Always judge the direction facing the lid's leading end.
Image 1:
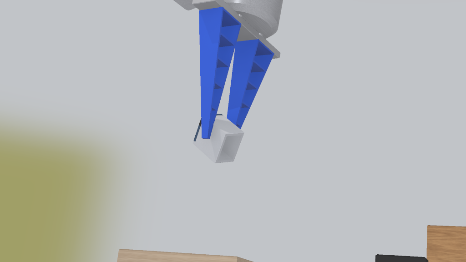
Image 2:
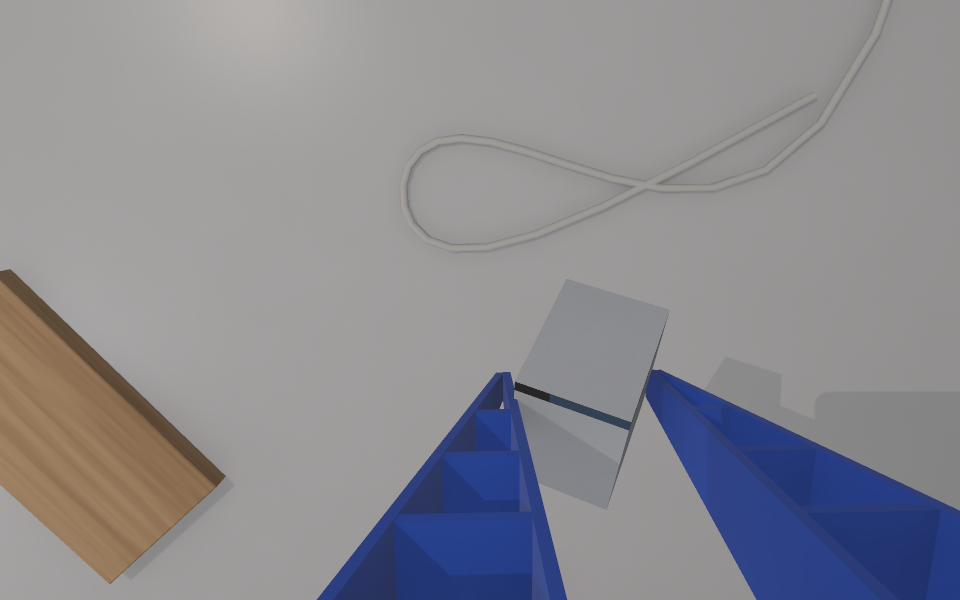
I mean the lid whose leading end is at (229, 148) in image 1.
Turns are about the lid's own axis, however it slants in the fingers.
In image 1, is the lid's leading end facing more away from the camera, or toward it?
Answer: toward
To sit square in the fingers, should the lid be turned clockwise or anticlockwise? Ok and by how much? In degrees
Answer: 25 degrees clockwise
